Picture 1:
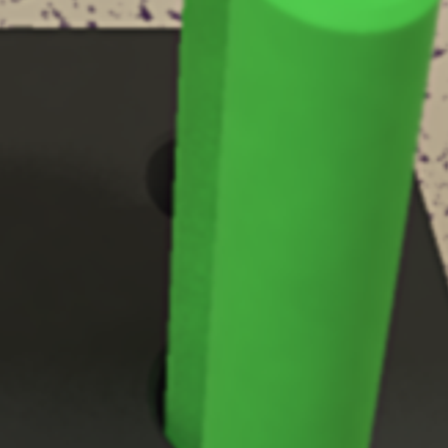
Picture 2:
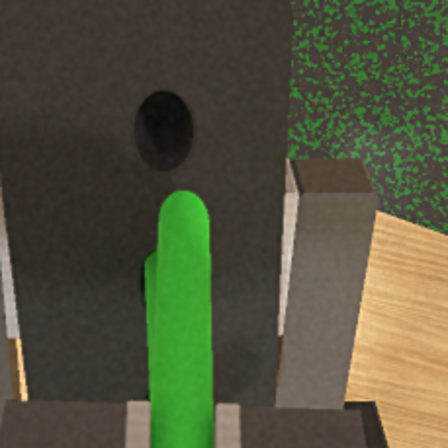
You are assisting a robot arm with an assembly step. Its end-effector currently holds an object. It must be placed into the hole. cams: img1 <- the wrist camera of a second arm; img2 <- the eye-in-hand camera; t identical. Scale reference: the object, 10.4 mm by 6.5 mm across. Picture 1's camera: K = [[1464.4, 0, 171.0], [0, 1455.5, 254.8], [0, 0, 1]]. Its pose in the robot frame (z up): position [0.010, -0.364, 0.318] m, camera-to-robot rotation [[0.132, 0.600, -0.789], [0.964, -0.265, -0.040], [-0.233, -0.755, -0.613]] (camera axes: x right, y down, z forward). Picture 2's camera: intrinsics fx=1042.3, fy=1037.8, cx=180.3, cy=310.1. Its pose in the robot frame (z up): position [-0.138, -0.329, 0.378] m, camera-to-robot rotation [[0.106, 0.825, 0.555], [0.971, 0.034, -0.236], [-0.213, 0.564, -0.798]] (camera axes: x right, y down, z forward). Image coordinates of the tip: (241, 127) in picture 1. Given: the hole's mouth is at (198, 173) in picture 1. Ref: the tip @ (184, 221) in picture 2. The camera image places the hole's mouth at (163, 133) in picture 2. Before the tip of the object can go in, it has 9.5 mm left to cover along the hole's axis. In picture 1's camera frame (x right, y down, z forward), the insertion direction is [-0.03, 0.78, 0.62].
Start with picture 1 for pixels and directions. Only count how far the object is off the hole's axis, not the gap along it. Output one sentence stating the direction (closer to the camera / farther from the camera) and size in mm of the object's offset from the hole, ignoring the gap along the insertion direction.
The object is 8 mm closer to the camera.

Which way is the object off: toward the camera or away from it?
Toward the camera, 8 mm.
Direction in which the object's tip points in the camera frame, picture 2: [0.01, -0.65, 0.76]
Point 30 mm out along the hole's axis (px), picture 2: (174, 251)
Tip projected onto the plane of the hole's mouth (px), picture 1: (233, 239)

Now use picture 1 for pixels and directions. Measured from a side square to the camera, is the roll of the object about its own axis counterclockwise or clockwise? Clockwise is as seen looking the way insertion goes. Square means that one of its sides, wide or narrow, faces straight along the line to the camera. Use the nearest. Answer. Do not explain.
Counterclockwise
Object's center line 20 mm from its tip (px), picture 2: (183, 323)
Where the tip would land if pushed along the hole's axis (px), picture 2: (180, 187)

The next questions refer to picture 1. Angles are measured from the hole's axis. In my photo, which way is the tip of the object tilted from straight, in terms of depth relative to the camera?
Away from the camera
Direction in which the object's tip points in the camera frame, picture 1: [0.03, 0.71, 0.70]

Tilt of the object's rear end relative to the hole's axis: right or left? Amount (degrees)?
3° left

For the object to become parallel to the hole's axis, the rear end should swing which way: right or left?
Right
